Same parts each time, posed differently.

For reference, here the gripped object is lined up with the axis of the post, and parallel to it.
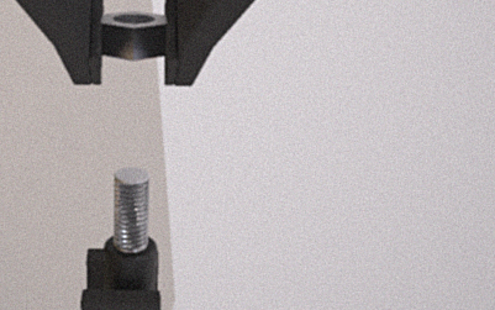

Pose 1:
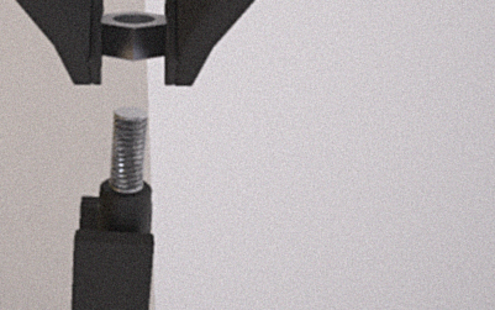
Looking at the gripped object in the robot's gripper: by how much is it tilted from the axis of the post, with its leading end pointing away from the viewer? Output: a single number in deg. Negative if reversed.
2
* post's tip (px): (130, 112)
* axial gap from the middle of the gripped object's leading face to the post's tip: 15.7 mm

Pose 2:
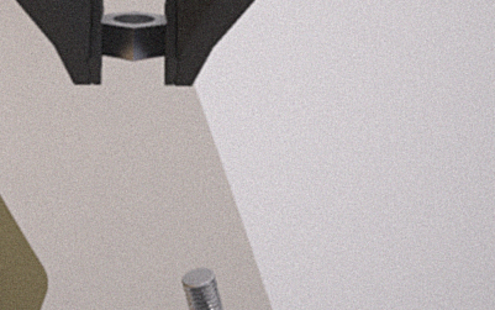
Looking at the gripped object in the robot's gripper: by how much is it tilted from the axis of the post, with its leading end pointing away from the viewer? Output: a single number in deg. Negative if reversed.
6
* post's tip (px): (197, 276)
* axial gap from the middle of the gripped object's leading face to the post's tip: 55.2 mm

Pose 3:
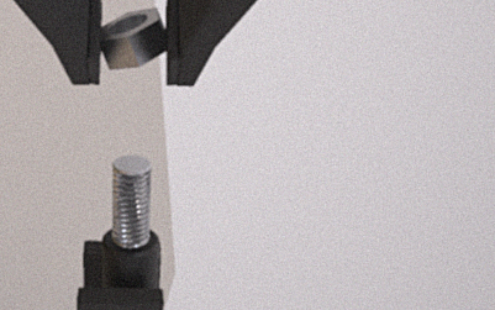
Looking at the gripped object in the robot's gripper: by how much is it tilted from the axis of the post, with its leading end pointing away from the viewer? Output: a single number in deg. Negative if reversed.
4
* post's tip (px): (131, 163)
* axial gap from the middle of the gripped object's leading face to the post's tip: 19.3 mm

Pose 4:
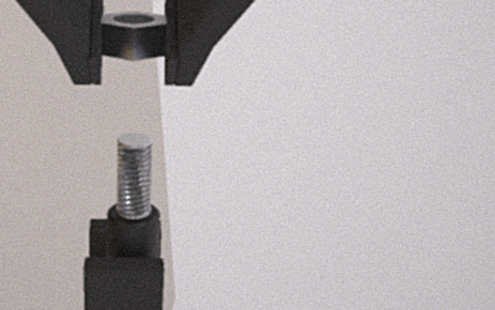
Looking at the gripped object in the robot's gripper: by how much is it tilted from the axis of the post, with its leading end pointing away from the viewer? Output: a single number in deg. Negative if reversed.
0
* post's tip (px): (134, 139)
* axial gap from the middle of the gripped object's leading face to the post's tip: 20.8 mm

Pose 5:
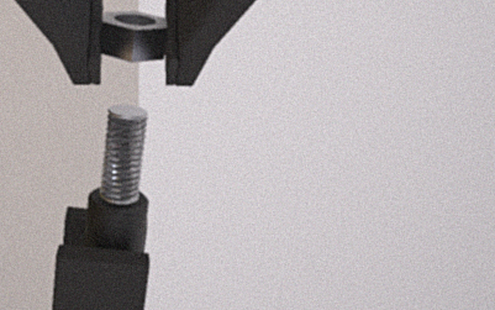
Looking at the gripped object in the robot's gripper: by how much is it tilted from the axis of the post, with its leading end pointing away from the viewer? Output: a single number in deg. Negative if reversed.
5
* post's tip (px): (128, 110)
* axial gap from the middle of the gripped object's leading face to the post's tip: 8.9 mm

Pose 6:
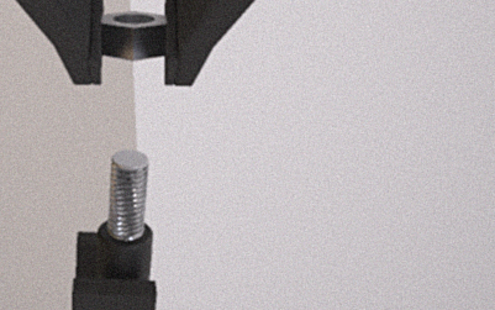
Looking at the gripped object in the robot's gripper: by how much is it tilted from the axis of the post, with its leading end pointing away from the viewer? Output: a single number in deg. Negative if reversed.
-4
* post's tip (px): (130, 158)
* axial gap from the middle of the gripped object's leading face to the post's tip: 20.2 mm

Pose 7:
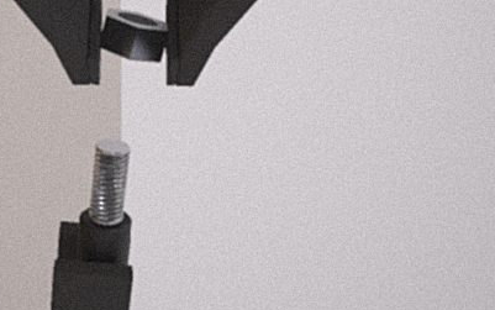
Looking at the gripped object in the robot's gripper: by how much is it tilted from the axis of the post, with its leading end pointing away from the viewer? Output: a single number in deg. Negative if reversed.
-1
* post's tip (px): (113, 145)
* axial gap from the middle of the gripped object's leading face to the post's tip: 22.8 mm
